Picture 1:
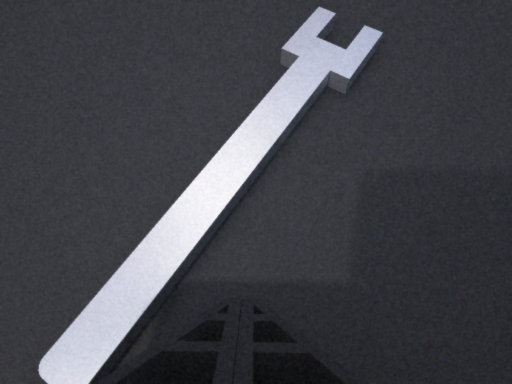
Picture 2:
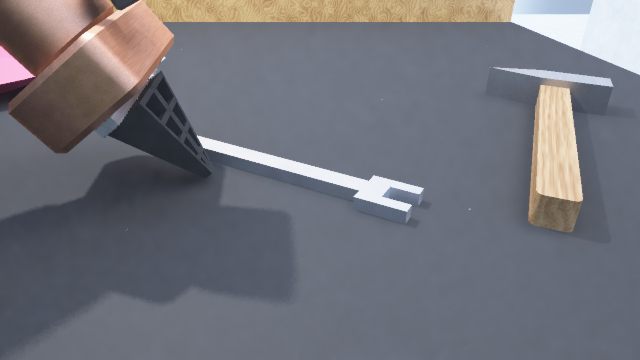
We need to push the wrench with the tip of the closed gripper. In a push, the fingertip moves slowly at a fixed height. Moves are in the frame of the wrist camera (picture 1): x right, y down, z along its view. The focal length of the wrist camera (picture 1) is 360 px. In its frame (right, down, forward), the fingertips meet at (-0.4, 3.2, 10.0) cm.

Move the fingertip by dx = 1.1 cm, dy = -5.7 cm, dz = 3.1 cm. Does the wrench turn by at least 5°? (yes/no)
no

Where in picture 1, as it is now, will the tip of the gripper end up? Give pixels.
(275, 122)
